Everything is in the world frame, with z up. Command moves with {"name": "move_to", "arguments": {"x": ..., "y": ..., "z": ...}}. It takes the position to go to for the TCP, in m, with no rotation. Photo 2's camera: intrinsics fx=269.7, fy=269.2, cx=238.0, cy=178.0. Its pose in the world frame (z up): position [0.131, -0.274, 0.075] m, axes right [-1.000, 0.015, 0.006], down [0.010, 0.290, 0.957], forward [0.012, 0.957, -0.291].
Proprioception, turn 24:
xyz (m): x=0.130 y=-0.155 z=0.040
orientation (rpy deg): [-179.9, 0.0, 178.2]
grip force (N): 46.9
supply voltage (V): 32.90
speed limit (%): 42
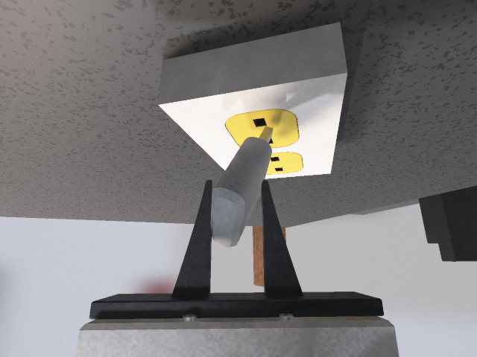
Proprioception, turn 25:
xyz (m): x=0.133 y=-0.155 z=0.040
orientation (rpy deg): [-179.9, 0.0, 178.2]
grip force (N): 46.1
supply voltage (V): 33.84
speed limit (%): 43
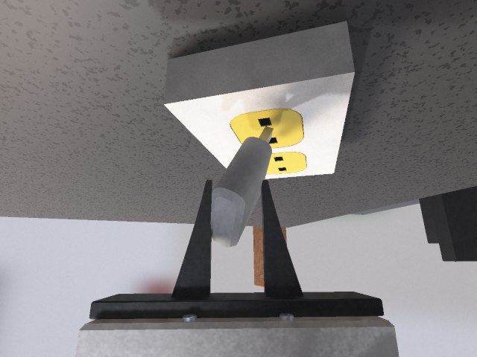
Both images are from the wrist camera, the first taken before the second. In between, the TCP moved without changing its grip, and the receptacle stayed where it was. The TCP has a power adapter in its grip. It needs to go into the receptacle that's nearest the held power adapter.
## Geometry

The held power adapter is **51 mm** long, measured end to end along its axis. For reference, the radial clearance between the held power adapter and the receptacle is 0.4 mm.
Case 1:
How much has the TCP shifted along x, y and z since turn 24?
x=0.003 y=0.000 z=0.000

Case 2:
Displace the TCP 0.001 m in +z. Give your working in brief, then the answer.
Now at x=0.133 y=-0.155 z=0.040
Move by x=0.000 y=0.000 z=0.001
x: 0.133 + 0.000 = 0.133
y: -0.155 + 0.000 = -0.155
z: 0.040 + 0.001 = 0.041
Answer: {"name": "move_to", "arguments": {"x": 0.133, "y": -0.155, "z": 0.041}}
